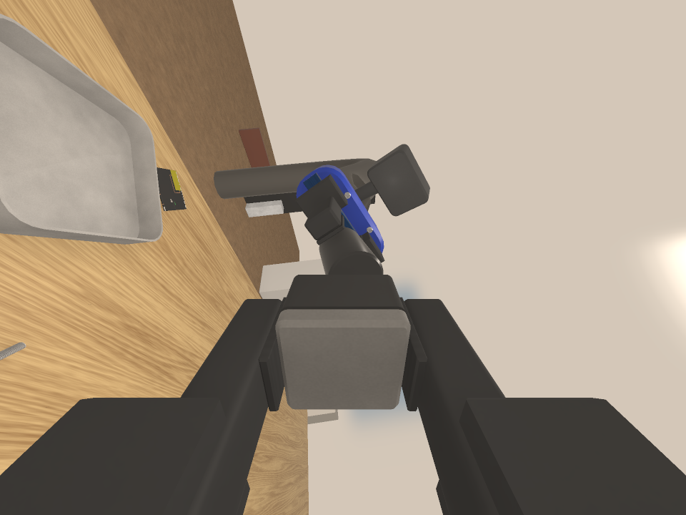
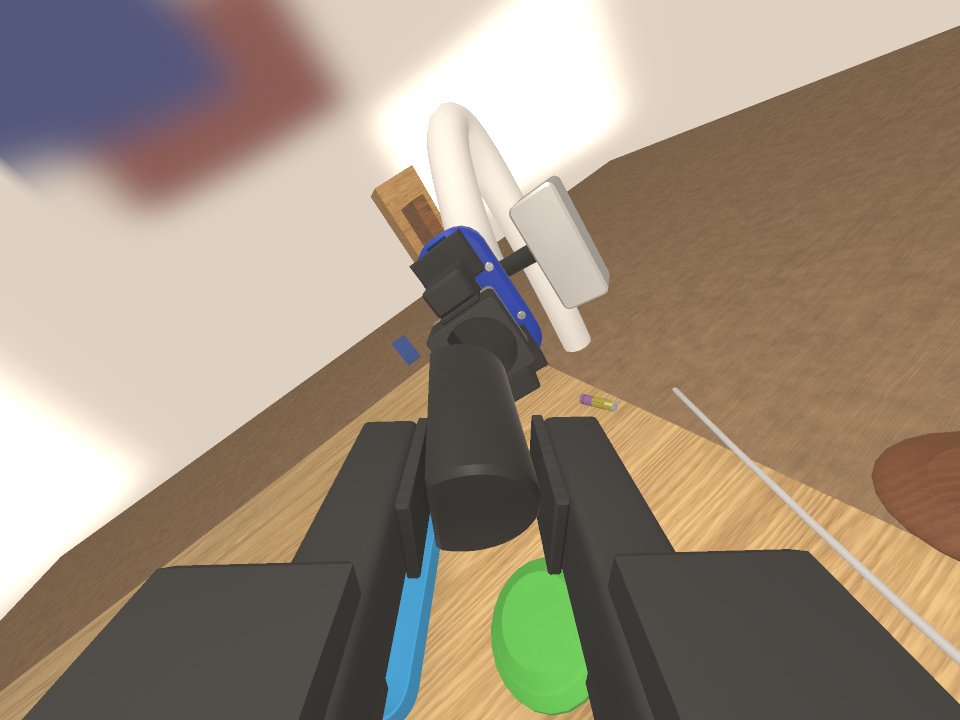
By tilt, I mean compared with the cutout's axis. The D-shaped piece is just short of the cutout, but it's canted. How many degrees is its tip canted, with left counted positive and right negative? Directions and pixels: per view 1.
-11°
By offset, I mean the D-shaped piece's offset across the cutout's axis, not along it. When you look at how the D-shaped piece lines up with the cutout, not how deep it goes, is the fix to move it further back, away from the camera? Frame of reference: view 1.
No
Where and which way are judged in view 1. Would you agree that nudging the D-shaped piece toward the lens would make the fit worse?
No
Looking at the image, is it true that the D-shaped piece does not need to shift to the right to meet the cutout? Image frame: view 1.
Yes
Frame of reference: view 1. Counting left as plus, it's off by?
-6.5 mm
